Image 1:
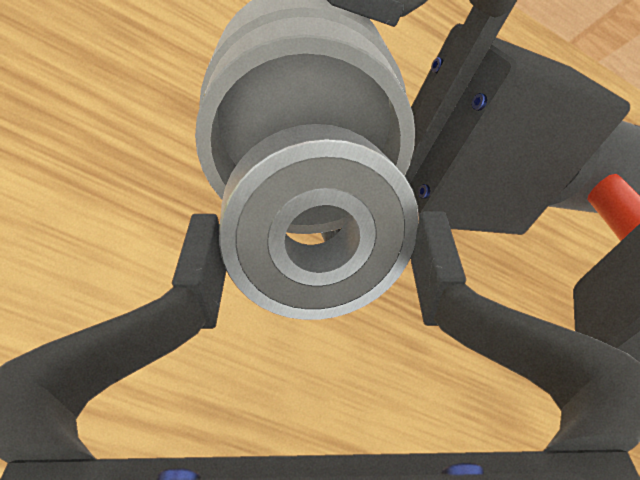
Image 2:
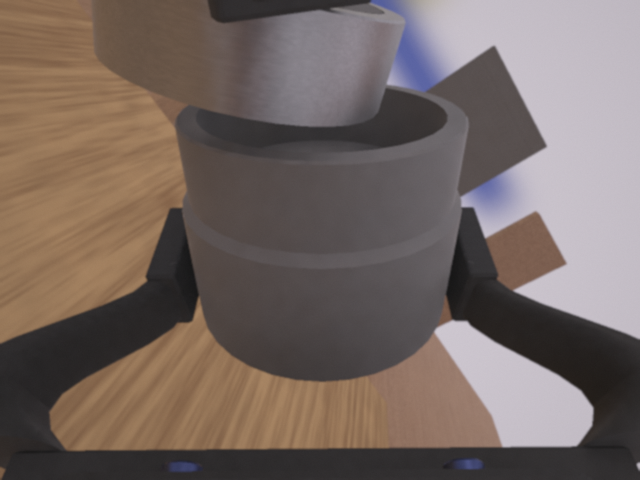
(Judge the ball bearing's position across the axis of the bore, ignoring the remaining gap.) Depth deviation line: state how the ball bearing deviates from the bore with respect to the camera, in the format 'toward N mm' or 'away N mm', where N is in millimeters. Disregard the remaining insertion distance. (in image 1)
away 13 mm
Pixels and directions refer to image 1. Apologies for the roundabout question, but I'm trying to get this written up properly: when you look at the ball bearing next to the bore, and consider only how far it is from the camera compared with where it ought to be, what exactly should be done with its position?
Move it closer to the camera
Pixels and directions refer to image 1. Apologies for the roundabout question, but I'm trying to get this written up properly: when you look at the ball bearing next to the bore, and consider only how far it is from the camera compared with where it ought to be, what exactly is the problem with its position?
It's too far from the camera
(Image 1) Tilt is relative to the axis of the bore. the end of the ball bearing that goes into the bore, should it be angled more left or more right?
right
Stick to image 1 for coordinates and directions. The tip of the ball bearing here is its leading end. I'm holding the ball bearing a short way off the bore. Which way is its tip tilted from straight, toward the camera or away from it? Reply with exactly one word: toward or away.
away
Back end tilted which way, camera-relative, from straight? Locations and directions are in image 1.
Toward the camera.
